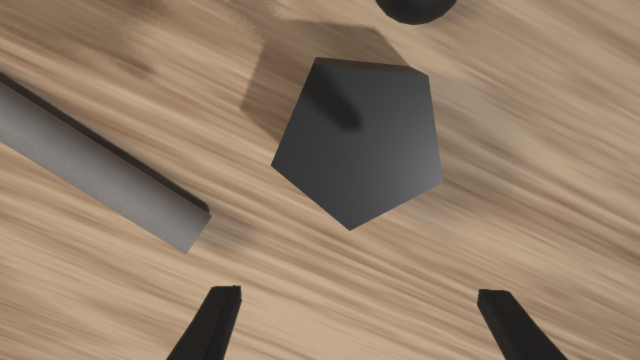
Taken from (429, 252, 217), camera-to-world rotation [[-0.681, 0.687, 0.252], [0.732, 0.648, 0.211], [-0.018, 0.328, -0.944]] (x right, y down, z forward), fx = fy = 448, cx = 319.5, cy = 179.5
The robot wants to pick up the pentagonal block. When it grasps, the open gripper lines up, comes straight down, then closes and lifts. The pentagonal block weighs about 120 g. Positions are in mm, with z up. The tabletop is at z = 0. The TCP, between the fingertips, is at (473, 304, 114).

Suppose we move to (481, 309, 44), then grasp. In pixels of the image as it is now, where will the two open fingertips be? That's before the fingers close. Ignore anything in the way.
(270, 217) and (419, 218)

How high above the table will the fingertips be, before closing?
44 mm

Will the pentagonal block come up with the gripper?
No.
